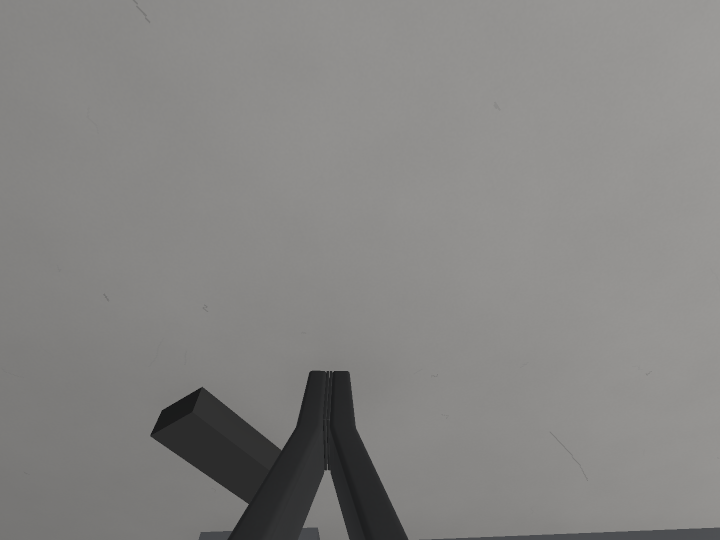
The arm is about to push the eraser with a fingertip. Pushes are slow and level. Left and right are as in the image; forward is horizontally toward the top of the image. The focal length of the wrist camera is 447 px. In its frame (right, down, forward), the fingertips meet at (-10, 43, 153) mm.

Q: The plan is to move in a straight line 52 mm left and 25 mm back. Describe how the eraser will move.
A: It slides, and turns counterclockwise by about 40° (seen from above).

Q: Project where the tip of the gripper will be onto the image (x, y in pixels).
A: (192, 445)

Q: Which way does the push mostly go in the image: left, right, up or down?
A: left

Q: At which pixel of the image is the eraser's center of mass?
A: (228, 449)
